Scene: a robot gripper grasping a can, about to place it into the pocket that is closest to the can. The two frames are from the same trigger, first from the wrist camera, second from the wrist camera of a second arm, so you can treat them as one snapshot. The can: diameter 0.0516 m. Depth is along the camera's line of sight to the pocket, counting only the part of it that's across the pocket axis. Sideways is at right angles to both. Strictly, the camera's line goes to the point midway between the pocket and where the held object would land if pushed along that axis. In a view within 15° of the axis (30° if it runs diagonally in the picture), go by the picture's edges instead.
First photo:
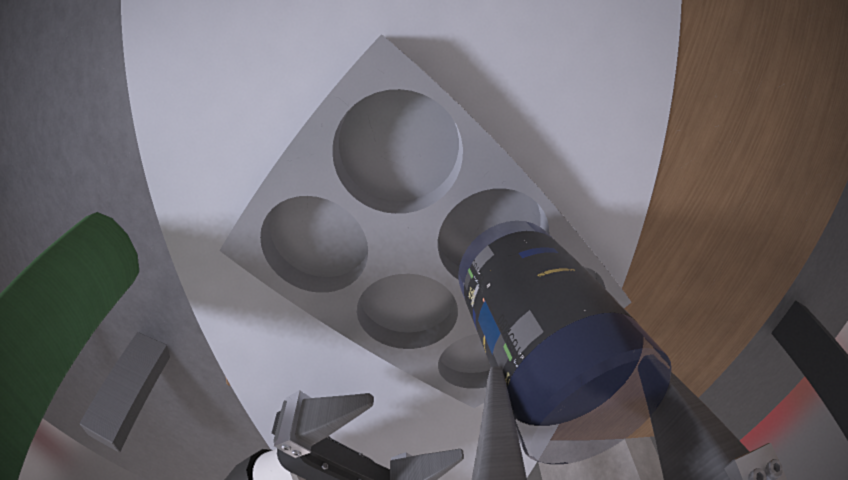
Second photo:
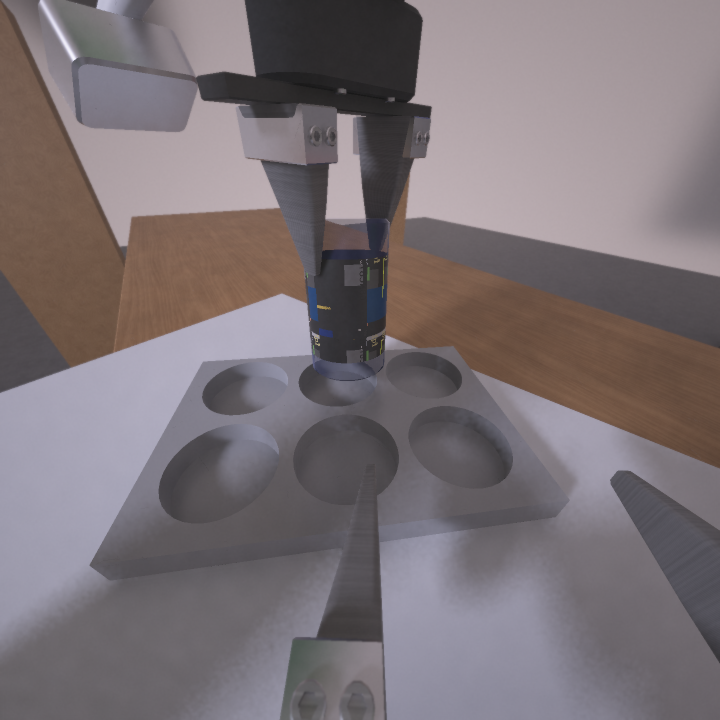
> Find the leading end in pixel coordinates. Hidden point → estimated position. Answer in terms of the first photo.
(508, 268)
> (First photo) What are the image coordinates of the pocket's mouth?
(494, 242)
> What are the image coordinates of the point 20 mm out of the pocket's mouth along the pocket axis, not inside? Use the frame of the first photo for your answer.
(503, 263)
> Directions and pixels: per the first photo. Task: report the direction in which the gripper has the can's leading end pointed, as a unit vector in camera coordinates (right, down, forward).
[-0.12, -0.41, 0.91]
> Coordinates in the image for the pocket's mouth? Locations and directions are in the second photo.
(338, 378)
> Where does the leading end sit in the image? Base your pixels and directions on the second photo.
(348, 364)
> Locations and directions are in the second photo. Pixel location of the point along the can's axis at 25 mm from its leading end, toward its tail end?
(347, 332)
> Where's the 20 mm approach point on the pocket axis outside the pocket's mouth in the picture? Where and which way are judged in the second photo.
(337, 357)
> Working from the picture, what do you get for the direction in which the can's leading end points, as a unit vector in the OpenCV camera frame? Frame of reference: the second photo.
[0.00, 0.89, 0.46]
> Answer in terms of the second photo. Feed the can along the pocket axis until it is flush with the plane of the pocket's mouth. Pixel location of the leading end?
(348, 379)
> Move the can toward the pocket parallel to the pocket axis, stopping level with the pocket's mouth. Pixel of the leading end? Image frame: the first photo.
(502, 252)
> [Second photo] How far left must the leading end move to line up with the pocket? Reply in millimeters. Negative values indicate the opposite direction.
+8.1
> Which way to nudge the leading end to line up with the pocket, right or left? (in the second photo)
left
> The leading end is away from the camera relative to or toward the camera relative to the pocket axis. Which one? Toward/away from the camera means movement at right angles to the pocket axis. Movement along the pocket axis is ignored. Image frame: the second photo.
toward
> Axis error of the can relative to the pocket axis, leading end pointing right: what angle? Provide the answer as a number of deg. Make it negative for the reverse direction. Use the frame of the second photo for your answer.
+1
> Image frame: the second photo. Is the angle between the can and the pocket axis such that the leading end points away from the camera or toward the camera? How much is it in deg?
toward, 8 degrees
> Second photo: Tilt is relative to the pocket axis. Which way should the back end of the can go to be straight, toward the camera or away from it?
Toward the camera, by 8°.
